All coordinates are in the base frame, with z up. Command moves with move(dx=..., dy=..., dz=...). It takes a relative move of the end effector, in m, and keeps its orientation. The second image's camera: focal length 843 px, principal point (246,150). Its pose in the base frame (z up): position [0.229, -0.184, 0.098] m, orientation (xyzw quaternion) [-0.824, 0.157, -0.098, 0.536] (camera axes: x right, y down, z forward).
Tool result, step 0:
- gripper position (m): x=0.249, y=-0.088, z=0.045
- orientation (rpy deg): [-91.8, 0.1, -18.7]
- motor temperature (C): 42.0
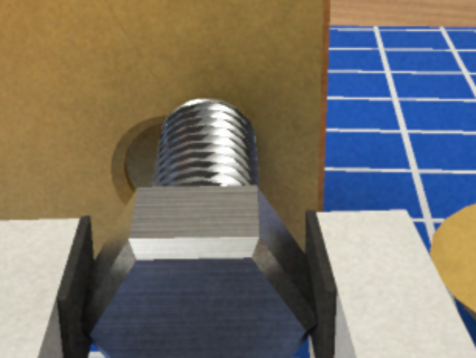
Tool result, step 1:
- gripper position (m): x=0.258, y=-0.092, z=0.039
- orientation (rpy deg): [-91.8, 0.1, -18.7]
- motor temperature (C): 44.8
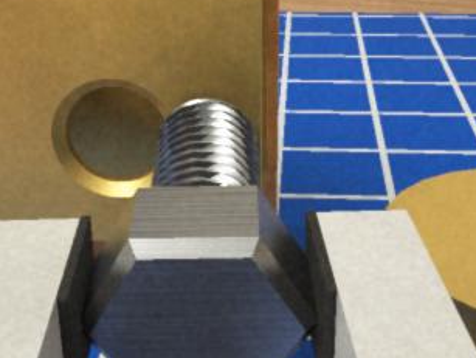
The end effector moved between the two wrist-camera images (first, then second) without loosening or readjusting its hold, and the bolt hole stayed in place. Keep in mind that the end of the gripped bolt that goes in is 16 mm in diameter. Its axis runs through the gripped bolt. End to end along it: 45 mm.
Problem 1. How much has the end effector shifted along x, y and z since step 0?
x=0.009, y=-0.004, z=-0.006
